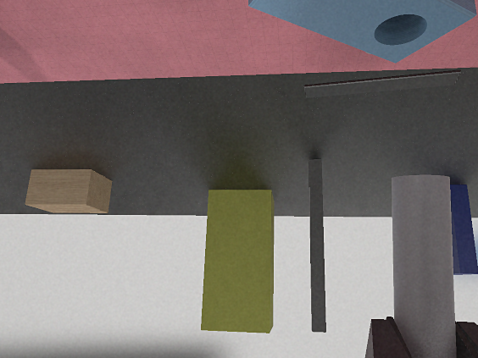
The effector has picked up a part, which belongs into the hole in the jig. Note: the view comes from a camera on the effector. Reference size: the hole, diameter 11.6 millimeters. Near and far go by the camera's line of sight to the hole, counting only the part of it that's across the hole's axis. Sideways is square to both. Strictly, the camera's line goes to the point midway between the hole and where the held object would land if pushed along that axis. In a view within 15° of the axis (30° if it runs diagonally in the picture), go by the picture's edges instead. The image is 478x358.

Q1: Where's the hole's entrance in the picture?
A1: [400, 30]

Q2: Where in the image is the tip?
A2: [419, 178]

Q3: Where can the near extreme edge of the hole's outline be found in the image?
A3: [398, 15]

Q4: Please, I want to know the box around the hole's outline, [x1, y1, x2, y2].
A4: [374, 14, 427, 45]

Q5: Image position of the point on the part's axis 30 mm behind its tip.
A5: [423, 324]

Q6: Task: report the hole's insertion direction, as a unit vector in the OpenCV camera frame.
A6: [0.03, -0.96, 0.28]

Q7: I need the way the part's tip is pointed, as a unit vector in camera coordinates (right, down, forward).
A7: [0.03, -0.99, 0.13]

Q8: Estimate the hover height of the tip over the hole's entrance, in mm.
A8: 35.1 mm

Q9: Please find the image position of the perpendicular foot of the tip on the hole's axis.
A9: [413, 175]

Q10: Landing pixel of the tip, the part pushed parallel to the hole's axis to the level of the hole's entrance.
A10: [405, 35]

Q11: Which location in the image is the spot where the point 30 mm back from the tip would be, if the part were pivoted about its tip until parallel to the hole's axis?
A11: [434, 328]

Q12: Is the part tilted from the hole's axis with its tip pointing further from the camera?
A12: no

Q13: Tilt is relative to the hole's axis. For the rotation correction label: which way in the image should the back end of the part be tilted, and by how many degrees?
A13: Right, 4°

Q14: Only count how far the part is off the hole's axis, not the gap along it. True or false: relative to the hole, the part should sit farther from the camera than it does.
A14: False

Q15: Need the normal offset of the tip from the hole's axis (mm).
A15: 2.9 mm
